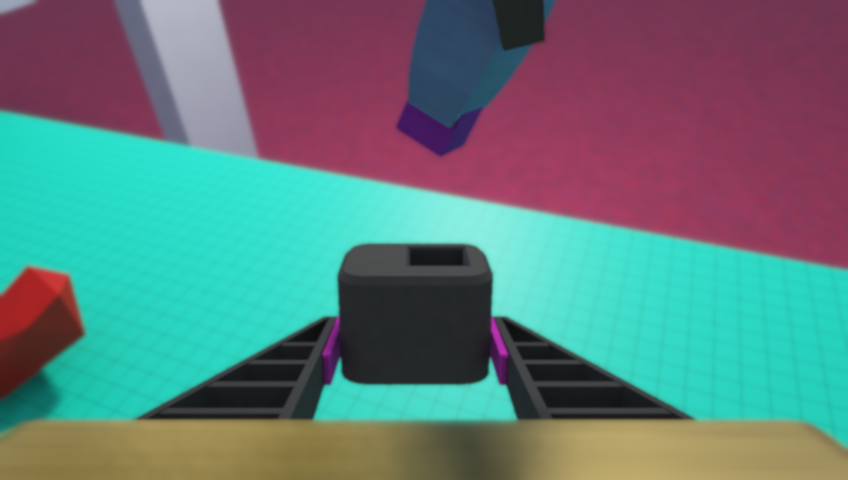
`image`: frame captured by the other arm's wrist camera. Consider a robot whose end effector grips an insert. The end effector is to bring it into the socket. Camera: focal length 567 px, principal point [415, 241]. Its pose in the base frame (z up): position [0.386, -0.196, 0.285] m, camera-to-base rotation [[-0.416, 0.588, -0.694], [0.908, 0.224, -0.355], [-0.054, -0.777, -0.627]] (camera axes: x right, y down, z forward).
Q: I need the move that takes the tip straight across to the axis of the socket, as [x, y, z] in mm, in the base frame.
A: [-4.7, -0.2, -1.8]
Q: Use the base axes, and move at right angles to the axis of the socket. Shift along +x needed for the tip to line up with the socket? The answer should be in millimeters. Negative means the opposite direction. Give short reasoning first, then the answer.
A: Move right ≈ 1.7 mm, along [-0.39, 0.92, -0.04]
Move farther from the camera ≈ 4.7 mm, along [-0.85, -0.37, -0.37]
x: 1.7 × -0.39 + 4.7 × -0.85 = -4.7 mm
Answer: -4.7
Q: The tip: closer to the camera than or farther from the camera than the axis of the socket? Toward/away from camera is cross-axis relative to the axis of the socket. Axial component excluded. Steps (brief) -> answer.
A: Tip at [429, 138], socket at [437, 255]
Gap along the axis ≈ 25.6 mm
Pushed straight in, it lands at [429, 263]
Its miss has a component of 7.3 px closer to the camera
Scale that way ≈ 1.54 px/mm
Offset = 7.3 / 1.54 = 4.7 mm
Answer: Closer
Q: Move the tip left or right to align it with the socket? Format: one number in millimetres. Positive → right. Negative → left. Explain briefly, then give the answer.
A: Tip at [429, 138], socket at [437, 255]
Gap along the axis ≈ 25.6 mm
Pushed straight in, it lands at [429, 263]
Its miss has a component of 8.2 px left
Scale that way ≈ 4.75 px/mm
Offset = 8.2 / 4.75 = 1.7 mm
Answer: +1.7
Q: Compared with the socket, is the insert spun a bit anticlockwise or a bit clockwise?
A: clockwise
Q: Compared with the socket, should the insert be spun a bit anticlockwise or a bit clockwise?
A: anticlockwise
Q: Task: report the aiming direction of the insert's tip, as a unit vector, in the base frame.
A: [0.26, -0.36, -0.89]
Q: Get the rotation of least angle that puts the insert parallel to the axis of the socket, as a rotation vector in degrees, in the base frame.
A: [26, -5, 9]
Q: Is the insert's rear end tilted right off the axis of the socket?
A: Yes
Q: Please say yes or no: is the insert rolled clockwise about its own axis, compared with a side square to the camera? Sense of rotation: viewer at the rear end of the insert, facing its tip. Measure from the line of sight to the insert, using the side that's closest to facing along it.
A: Yes
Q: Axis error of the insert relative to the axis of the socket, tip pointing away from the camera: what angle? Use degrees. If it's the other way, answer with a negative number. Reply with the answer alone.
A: +16
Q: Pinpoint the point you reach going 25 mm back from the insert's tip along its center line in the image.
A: [489, 12]
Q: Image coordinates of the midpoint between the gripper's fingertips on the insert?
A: [514, 23]
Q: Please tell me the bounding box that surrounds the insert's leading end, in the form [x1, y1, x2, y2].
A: [396, 121, 461, 157]
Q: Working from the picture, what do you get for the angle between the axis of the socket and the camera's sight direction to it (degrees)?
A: 71°
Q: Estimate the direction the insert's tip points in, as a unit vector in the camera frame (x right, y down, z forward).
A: [-0.39, 0.77, 0.51]
